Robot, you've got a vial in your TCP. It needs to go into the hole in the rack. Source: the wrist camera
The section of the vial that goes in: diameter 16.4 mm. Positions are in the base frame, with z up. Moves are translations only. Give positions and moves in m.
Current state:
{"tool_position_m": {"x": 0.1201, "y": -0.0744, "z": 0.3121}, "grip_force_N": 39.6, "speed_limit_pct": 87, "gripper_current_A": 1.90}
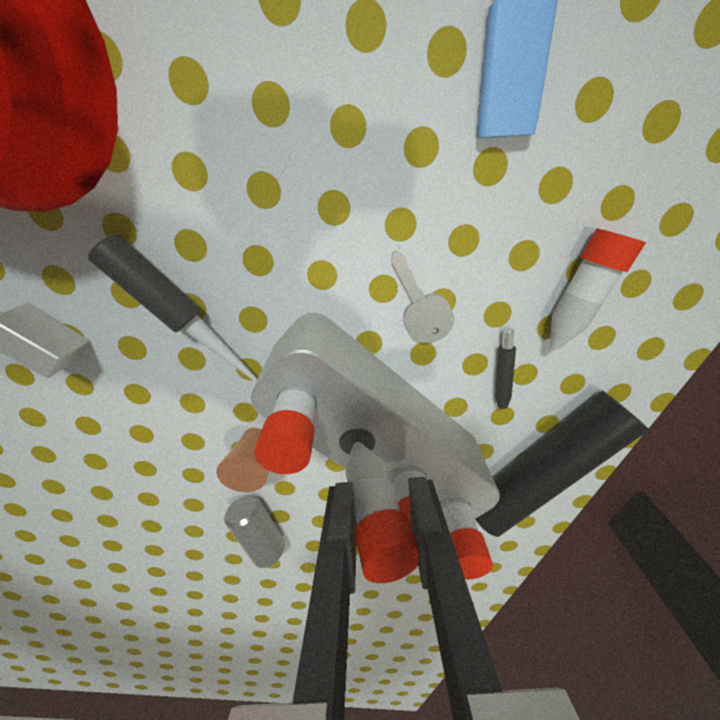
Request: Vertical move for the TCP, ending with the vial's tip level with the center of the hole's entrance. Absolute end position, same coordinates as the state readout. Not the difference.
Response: {"x": 0.1201, "y": -0.0744, "z": 0.3101}
